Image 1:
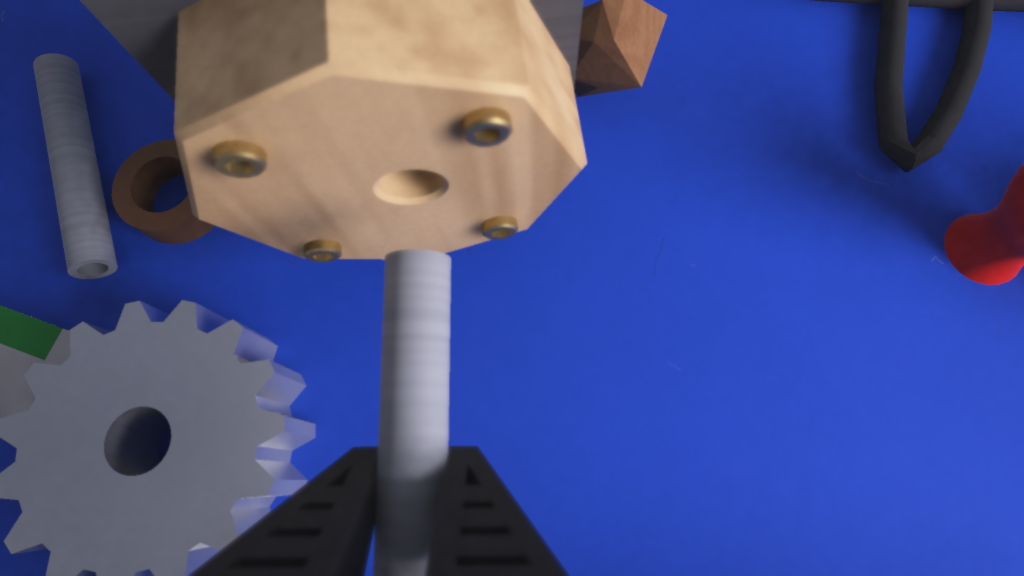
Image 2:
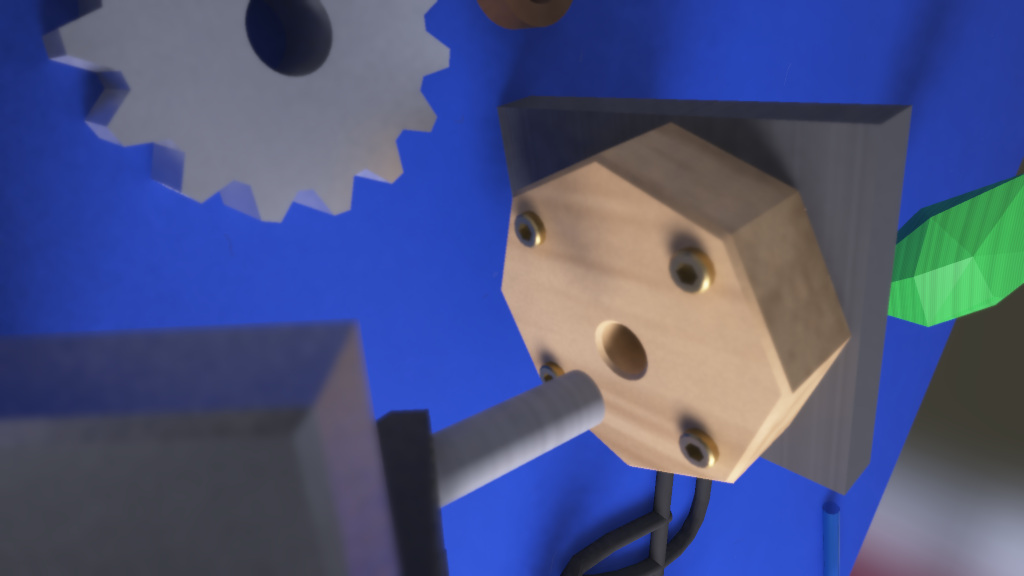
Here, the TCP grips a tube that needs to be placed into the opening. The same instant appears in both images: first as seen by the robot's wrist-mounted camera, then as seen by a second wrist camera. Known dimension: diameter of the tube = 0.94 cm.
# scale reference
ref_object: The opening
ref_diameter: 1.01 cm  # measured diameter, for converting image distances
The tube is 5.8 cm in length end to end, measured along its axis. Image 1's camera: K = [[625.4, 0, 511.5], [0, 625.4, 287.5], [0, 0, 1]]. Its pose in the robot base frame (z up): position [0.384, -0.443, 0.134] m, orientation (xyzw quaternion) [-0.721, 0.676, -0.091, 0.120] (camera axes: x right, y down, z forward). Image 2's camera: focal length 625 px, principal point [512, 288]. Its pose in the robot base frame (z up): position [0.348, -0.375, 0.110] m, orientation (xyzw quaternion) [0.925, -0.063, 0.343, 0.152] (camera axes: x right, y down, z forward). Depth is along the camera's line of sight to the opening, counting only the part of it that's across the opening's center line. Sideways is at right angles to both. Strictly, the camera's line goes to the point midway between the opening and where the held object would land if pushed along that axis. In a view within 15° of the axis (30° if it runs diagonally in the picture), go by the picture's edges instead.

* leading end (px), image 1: [418, 258]
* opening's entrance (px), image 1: [411, 188]
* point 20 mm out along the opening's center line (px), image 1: [422, 311]
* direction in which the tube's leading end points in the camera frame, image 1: [-0.01, -0.98, 0.22]
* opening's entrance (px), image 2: [620, 350]
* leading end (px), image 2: [584, 397]
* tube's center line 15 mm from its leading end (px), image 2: [508, 434]
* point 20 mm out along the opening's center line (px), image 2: [538, 409]
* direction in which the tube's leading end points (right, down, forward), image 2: [0.80, -0.27, 0.53]
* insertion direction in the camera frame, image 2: [0.74, -0.40, 0.54]
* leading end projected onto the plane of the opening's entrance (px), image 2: [635, 359]
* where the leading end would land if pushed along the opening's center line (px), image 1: [411, 177]
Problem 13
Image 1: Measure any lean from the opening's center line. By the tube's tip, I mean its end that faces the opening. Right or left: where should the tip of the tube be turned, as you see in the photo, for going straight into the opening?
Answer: left
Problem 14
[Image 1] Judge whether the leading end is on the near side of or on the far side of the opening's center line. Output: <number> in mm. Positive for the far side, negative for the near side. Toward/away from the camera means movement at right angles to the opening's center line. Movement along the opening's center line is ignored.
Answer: -3.3
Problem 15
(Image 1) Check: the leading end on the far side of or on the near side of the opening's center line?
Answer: near side
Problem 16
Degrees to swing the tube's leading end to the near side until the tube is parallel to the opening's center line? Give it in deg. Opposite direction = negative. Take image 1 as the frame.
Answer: -6
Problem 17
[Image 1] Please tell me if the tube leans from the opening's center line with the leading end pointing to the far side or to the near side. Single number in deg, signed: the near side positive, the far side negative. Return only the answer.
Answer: 6
